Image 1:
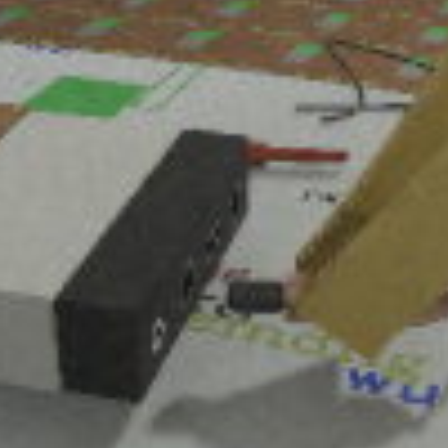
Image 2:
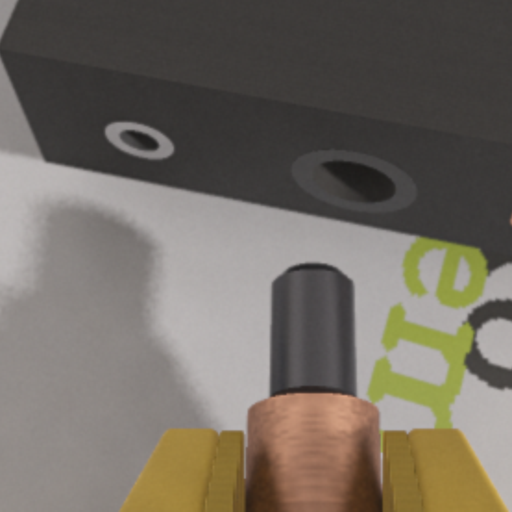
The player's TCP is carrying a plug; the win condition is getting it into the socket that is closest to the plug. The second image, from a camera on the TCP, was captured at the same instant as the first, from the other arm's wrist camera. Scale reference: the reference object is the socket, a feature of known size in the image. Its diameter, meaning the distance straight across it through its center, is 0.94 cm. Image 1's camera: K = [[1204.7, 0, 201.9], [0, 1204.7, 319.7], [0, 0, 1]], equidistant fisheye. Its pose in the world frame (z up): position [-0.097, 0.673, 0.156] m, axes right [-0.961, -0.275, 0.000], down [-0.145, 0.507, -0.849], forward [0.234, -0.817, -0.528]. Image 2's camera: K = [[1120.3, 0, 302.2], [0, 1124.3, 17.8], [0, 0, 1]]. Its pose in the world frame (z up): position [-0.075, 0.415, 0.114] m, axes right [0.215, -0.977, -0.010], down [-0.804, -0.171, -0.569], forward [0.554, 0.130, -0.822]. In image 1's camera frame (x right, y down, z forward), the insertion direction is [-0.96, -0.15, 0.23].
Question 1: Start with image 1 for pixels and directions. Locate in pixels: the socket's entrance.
(187, 285)

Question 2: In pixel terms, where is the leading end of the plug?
(227, 295)

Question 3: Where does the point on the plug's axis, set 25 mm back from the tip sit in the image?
(328, 298)

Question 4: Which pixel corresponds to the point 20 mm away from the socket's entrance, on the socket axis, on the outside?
(264, 296)

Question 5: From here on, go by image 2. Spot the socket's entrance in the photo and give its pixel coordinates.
(353, 181)

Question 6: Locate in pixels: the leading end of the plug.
(312, 274)

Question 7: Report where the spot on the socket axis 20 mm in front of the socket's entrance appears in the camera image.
(315, 362)

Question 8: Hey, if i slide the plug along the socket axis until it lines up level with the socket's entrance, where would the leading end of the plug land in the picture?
(334, 178)

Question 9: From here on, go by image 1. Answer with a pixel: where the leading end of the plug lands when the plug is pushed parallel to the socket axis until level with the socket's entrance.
(184, 289)

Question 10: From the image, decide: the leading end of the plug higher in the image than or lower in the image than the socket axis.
lower

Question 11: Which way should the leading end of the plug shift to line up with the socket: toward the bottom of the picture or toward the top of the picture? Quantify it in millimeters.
1.1 mm up

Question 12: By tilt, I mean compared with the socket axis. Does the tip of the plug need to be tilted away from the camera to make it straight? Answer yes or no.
yes

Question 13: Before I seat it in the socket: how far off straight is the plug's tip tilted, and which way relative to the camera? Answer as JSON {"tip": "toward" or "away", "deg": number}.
{"tip": "toward", "deg": 10.3}

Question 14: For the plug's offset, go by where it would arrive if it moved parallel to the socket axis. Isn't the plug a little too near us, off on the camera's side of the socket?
Yes

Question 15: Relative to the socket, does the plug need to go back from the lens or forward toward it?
Back from the lens, 1.8 mm.

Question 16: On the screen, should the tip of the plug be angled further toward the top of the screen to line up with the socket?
Yes

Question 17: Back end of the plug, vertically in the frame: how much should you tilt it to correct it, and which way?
6.8°, down
